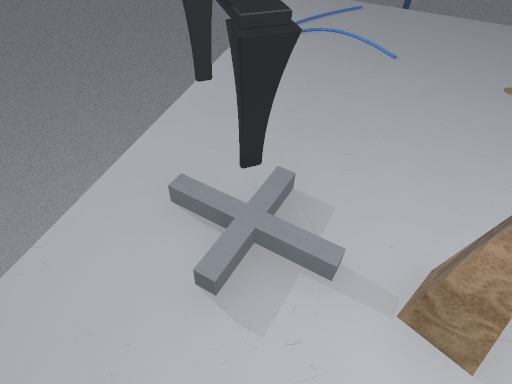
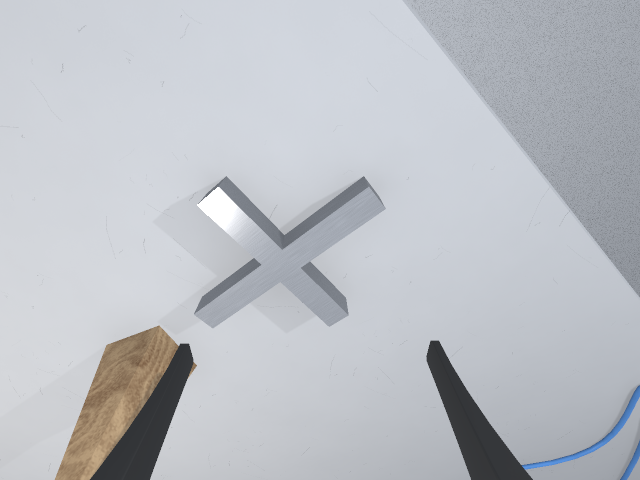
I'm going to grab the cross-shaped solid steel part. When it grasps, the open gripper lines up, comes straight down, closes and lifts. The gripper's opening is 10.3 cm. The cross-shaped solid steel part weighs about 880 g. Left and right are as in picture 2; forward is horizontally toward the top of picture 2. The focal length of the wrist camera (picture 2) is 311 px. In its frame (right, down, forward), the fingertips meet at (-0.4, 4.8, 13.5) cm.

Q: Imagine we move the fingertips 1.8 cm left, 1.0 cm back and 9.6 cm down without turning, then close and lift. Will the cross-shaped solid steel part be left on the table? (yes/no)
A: no
